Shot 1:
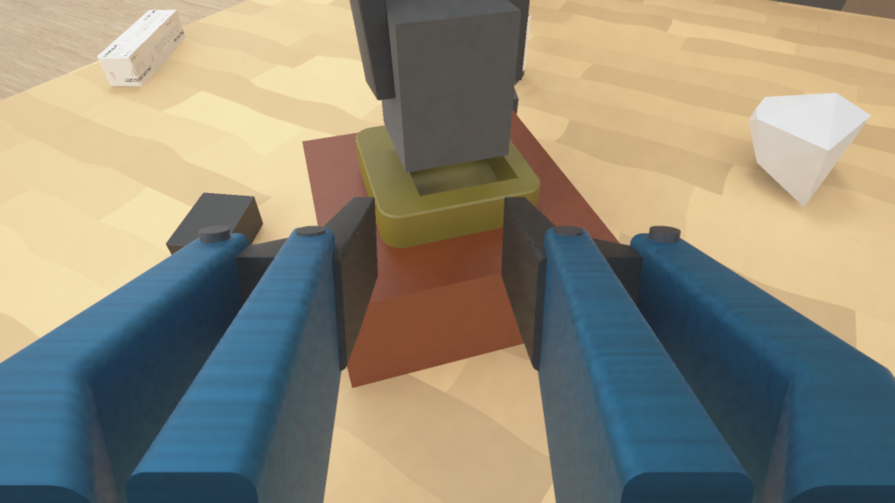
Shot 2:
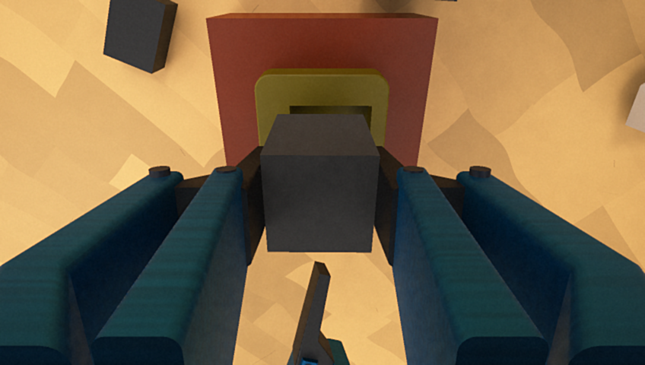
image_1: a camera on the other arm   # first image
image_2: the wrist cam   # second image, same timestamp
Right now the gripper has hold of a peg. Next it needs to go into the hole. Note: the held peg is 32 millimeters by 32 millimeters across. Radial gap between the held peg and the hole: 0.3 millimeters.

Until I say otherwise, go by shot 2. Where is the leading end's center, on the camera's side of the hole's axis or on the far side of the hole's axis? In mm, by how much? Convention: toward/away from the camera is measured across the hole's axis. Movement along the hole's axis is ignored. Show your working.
Shot 2: leading end at (320, 154), hole at (330, 144)
Shot 1: leading end at (442, 137), hole at (454, 158)
Let g be the gap along the axis, d the offset away from shot 2's camera, and s the offset to the right in shot 2
s ≈ -4.2 mm
In shot 2 it looks 3.6 mm out along the axis: 0.38 g + 0.92 d + 0.04 s = 3.6
In shot 1 it looks 6.5 mm out along the axis: 0.83 g - 0.53 d + 0.19 s = 6.5
Solving: g = 9.0 mm, d = 0.4 mm
=> far side, 0.4 mm

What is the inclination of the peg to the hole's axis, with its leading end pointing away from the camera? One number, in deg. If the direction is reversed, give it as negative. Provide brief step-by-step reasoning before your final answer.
If it were straight, the peg would be seen about 24° from end-on
It's seen about 22° from end-on
Its rear end leans 24 - 22 = 2° towards the camera, so its leading end points away from the camera
=> 2
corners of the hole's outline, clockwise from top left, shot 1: (395, 140), (483, 126), (518, 177), (419, 196)
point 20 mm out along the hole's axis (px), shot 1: (455, 103)
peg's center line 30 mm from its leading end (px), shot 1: (441, 42)
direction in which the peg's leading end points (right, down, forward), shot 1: [0.02, 0.74, 0.67]
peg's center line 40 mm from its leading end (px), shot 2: (319, 204)
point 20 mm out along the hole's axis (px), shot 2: (331, 165)
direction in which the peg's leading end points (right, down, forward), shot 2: [0.00, -0.44, 0.90]
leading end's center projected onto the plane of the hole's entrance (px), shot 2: (320, 145)
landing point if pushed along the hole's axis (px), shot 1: (442, 161)

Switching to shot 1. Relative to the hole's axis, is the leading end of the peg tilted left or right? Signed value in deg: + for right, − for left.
1

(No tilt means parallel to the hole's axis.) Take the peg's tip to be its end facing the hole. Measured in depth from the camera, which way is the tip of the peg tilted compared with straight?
Toward the camera

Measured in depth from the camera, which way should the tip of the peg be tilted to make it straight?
Away from the camera
